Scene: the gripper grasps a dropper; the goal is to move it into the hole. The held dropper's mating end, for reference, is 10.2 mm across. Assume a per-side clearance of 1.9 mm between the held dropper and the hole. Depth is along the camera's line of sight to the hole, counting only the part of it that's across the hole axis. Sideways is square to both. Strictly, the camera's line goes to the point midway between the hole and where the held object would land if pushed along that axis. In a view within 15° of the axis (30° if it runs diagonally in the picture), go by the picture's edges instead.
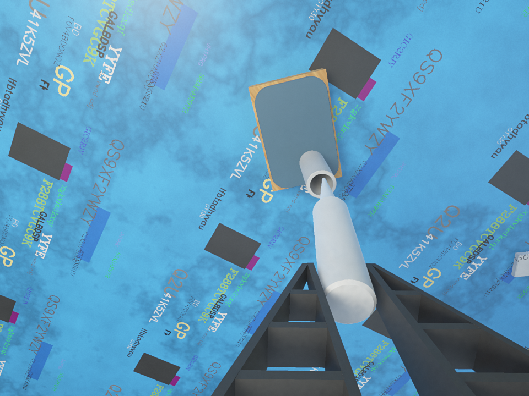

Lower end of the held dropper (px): (323, 179)
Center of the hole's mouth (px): (321, 184)
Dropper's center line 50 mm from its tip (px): (331, 217)
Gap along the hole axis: 8 mm
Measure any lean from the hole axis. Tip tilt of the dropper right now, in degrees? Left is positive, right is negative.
-5°
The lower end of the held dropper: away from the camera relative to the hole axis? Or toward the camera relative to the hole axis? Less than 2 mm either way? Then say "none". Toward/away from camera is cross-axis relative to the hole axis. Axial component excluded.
Toward
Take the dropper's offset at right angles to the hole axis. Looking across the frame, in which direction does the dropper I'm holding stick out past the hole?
To the right.
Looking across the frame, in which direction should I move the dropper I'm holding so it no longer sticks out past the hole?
To the left.
